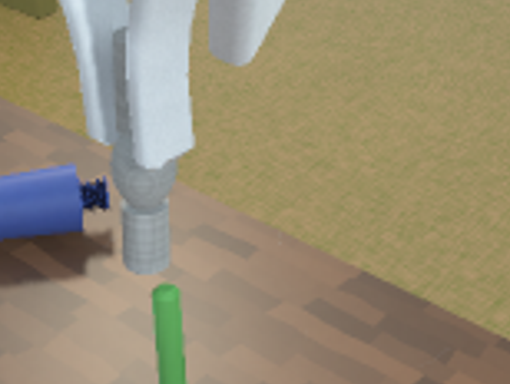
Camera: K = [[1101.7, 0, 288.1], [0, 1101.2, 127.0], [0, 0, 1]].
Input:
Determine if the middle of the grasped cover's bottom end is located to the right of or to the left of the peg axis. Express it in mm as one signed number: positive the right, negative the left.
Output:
-3.6
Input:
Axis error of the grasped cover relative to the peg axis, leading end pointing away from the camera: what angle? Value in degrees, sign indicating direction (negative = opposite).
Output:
-2
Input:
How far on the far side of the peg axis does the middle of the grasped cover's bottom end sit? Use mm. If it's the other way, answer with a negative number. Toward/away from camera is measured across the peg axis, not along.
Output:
5.6
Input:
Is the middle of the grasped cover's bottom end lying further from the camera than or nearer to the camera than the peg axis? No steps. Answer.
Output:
further
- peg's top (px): (165, 287)
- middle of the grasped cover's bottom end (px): (146, 262)
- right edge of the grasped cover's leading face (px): (170, 261)
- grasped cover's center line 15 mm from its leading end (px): (145, 204)
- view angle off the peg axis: 53°
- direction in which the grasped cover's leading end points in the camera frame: [-0.03, 0.90, 0.44]
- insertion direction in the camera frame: [0.01, 0.88, 0.48]
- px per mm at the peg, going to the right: 4.6
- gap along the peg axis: 3.2 mm
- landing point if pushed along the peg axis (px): (147, 274)
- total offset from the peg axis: 6.6 mm
